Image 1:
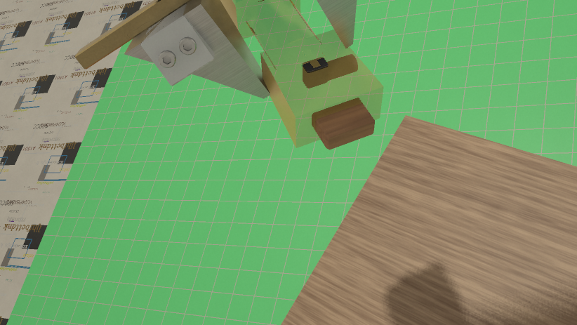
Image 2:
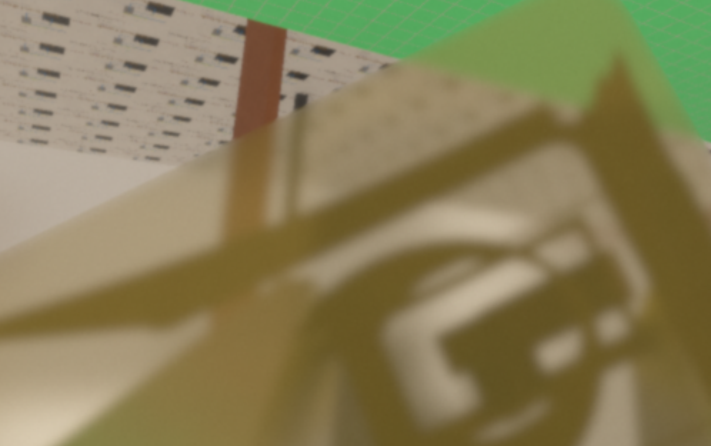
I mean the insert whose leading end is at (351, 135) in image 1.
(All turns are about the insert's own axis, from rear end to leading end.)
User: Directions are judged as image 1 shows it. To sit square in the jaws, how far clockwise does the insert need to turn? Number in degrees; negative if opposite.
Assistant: -25
